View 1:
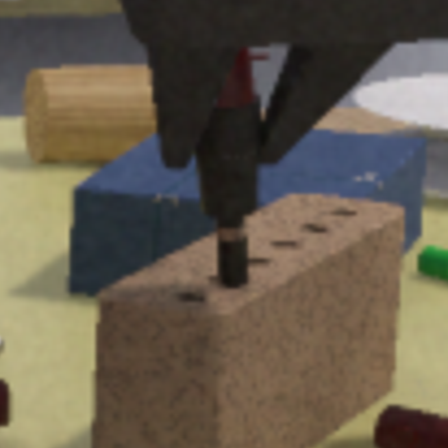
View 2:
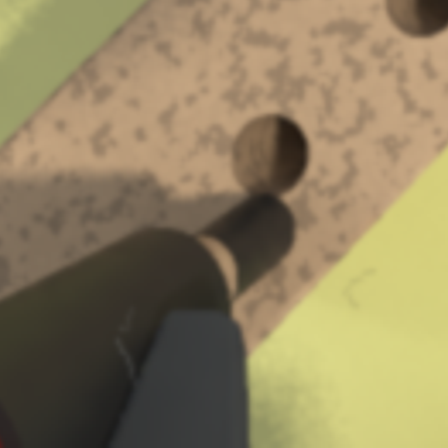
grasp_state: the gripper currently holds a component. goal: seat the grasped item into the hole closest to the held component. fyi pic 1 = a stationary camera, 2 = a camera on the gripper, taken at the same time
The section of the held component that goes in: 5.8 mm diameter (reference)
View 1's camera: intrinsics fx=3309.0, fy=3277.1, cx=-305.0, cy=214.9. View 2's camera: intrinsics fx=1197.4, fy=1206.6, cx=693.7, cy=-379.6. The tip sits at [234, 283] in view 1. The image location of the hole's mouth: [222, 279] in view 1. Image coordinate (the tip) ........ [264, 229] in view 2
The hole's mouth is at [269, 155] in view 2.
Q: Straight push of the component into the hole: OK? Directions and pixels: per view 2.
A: No. Swing the component's tail end 7.7° right and 3.2° up in the image, pivoting on its tip. Shift the component 5.5 mm up in the image. Then slide it straight in.
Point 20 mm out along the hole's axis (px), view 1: [227, 180]
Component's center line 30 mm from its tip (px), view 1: [226, 137]
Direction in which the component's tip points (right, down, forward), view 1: [0.10, 0.95, 0.31]
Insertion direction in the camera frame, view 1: [-0.02, 0.97, 0.22]
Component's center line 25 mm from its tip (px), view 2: [66, 379]
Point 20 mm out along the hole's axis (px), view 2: [165, 232]
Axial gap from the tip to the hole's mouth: 0.6 mm
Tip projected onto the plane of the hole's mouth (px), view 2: [266, 226]
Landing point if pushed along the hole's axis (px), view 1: [234, 285]

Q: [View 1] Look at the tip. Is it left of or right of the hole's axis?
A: Right

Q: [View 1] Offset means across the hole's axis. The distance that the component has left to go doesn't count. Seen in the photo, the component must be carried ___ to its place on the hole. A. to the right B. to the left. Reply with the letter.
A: B
